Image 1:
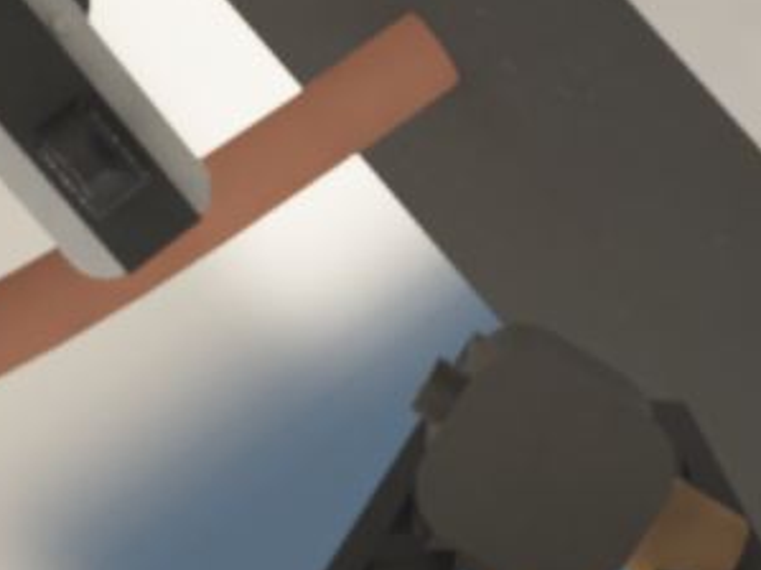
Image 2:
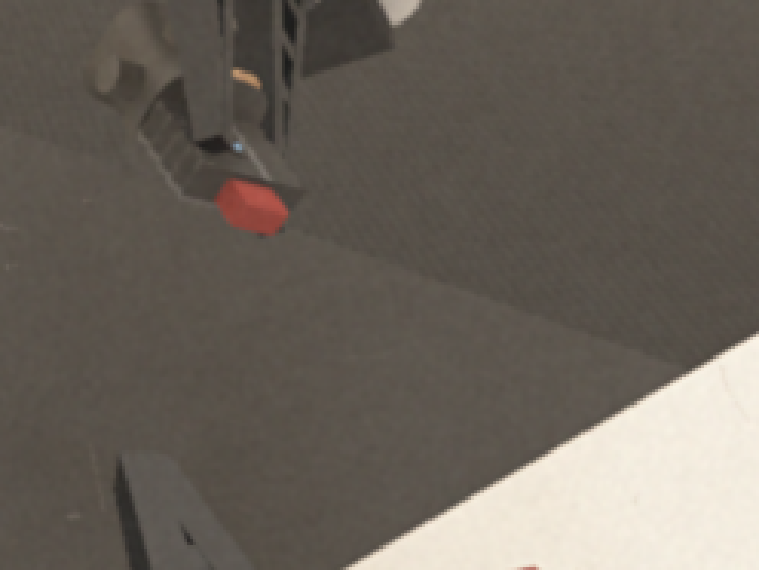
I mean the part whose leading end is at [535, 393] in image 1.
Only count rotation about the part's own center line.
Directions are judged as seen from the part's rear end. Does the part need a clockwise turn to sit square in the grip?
No
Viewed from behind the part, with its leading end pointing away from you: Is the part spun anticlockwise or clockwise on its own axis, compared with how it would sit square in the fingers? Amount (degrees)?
30.5° clockwise
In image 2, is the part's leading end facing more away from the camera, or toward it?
Toward
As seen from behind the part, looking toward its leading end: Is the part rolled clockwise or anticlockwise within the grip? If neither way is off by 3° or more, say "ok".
Clockwise
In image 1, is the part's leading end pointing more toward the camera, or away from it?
Away
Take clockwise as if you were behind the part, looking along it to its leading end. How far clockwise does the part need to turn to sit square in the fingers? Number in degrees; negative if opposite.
-30.5
